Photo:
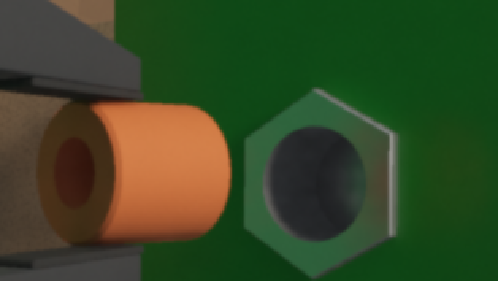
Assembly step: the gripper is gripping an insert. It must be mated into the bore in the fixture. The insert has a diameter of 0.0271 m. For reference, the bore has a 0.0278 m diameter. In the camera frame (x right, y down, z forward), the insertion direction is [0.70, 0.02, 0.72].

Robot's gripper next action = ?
Swing the insert's back end 9° toward the viewer, pivoting on its leading end. Move the insert 2 mm toward the bottom of the picture and 3 mm toward the viewer. Then push it straight in.
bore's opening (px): [312, 183]
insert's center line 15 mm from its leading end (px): [123, 173]
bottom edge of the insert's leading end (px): [181, 239]
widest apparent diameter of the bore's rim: 116 px
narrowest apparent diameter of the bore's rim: 103 px
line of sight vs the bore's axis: 30°
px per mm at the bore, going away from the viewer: 3.7
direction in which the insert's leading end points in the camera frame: [0.80, 0.00, 0.60]
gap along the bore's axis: 46 mm
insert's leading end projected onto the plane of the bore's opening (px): [303, 176]
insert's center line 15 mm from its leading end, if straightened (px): [132, 171]
